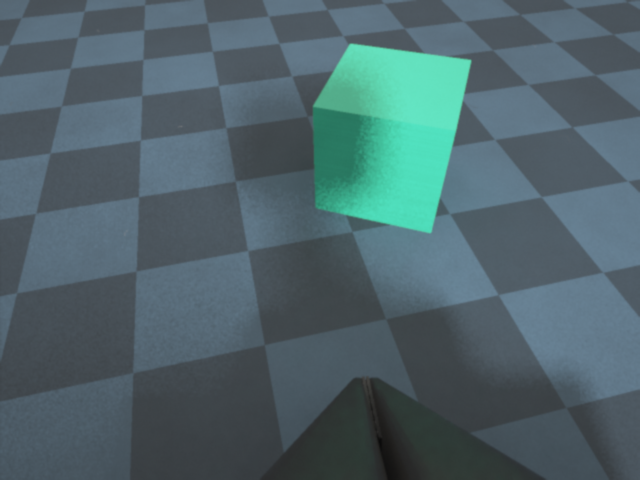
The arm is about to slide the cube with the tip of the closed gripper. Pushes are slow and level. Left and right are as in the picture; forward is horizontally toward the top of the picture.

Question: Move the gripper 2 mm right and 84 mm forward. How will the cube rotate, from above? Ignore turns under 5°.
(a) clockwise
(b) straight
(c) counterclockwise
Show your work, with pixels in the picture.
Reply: The push goes from (365, 410) to (356, 174).
In the picture, it goes mostly up.
The center of mass is at (390, 137). Projected to the push's height, it's at (386, 167).
The push's line passes left of the center of mass.
Pushing up, left of the center of mass, turns it clockwise.
Answer: a
